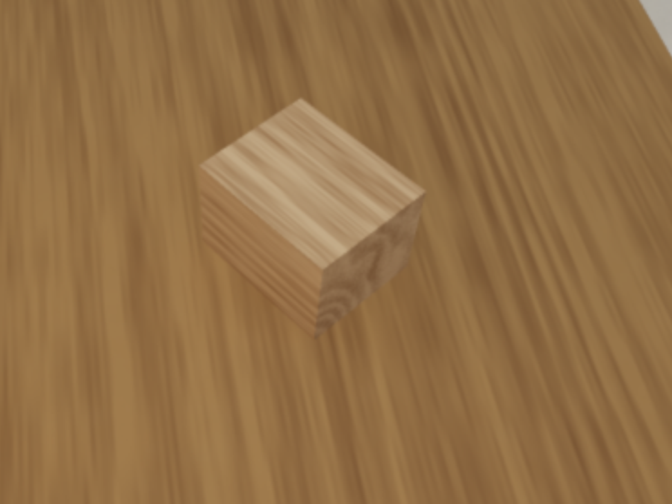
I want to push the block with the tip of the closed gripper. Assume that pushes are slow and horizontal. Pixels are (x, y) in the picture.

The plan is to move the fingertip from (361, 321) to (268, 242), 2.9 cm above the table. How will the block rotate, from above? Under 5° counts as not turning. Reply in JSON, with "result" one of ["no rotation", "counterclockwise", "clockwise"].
{"result": "clockwise"}
